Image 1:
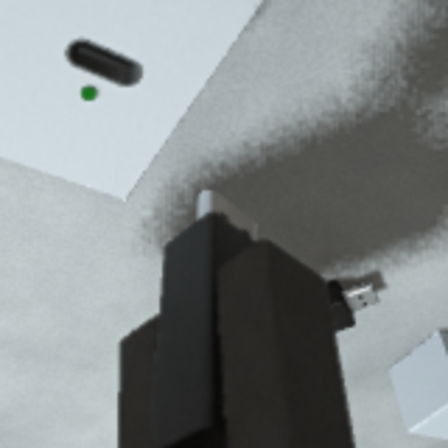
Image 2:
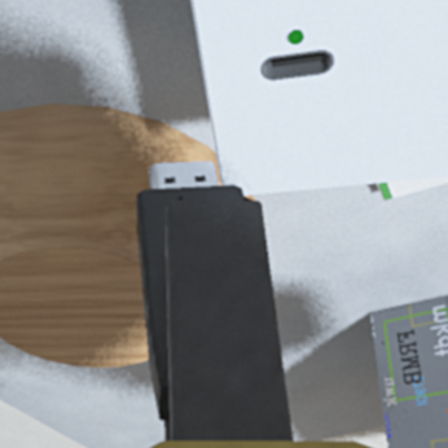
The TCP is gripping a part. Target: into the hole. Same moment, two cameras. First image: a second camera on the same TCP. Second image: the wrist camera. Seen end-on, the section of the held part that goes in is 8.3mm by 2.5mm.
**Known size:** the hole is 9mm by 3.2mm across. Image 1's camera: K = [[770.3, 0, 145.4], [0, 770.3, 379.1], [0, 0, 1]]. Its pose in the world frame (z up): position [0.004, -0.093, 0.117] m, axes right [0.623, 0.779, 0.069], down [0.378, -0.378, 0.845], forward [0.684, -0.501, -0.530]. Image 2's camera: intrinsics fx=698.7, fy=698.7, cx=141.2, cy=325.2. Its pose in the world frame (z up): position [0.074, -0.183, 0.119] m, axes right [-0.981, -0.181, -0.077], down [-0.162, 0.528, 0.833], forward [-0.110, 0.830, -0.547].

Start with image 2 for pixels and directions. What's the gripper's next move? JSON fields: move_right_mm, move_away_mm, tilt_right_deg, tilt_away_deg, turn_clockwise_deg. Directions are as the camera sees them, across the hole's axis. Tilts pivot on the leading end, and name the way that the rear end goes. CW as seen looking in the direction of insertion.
{"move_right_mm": 14.7, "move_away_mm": -1.2, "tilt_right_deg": -9, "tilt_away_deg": 1, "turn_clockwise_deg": -12}
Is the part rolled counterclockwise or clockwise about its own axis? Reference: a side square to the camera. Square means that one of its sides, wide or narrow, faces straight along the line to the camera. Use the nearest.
Clockwise
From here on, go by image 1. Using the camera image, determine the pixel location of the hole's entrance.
(104, 63)
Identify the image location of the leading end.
(227, 211)
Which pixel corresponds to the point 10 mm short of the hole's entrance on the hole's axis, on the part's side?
(108, 120)
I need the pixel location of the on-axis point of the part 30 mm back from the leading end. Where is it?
(225, 436)
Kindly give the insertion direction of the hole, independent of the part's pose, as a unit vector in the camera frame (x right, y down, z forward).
[-0.07, -0.85, 0.53]
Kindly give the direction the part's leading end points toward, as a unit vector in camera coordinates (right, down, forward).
[0.07, -0.81, 0.59]
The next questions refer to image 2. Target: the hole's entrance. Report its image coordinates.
(297, 65)
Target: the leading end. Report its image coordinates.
(181, 168)
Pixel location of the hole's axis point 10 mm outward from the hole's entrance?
(300, 115)
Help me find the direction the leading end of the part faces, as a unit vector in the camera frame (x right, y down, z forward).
[-0.07, -0.81, 0.58]
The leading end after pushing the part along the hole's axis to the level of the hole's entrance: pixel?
(187, 78)
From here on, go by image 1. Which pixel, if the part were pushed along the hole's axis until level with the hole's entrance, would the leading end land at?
(209, 109)
